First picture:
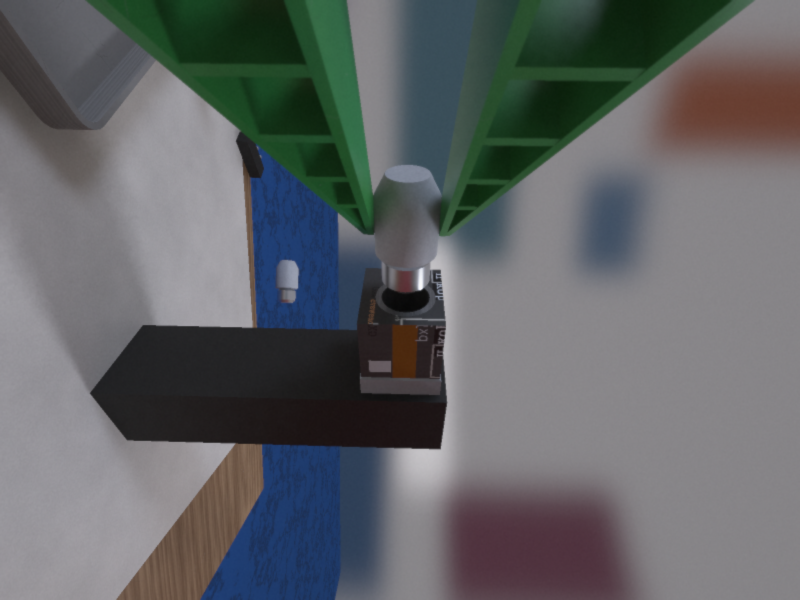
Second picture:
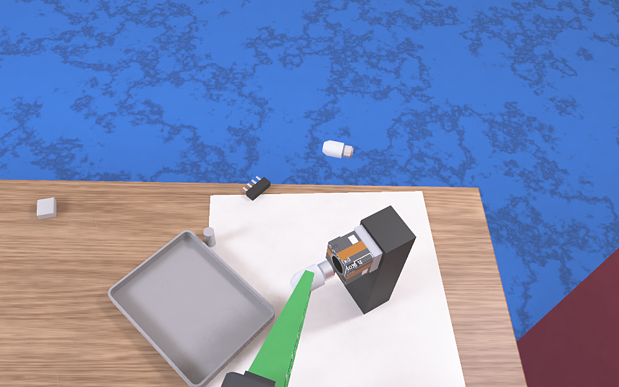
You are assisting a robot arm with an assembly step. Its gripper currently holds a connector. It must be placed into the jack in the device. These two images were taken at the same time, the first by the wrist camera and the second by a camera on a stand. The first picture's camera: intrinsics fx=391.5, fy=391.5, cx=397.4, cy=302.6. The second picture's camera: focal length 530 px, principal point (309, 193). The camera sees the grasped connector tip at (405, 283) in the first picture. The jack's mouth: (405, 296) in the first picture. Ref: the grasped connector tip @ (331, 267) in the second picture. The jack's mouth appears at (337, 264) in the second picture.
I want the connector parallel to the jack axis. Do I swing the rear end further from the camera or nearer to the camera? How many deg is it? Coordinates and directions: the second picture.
0°
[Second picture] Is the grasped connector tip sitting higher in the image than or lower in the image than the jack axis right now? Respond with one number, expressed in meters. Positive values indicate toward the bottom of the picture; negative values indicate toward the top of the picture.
0.000
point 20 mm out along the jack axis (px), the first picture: (406, 250)
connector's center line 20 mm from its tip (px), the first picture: (406, 234)
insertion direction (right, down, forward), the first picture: [-0.01, 0.77, 0.64]
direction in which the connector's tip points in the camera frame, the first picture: [-0.01, 0.77, 0.64]
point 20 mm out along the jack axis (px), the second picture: (319, 274)
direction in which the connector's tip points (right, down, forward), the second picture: [0.86, -0.40, 0.33]
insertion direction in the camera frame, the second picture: [0.86, -0.40, 0.33]
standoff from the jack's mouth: 0.006 m
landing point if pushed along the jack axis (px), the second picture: (337, 264)
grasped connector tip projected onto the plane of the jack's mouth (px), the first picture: (405, 296)
